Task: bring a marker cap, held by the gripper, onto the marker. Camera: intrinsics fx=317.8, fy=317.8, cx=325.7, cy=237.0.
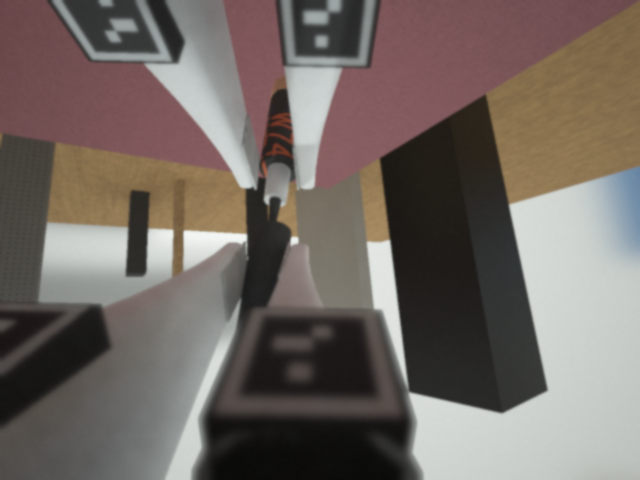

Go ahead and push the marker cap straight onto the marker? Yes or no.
Yes. It's lined up and straight, so push it straight on.

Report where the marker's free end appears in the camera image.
(272, 222)

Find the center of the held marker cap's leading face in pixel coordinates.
(272, 230)

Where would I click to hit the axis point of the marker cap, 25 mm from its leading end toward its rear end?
(264, 295)

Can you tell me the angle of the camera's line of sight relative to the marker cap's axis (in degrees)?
57°

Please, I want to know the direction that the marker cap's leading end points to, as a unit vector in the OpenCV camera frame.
[0.01, -0.84, 0.54]

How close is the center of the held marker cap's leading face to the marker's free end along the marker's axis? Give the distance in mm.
3.9 mm

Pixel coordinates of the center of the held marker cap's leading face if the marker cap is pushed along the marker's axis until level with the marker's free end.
(273, 222)
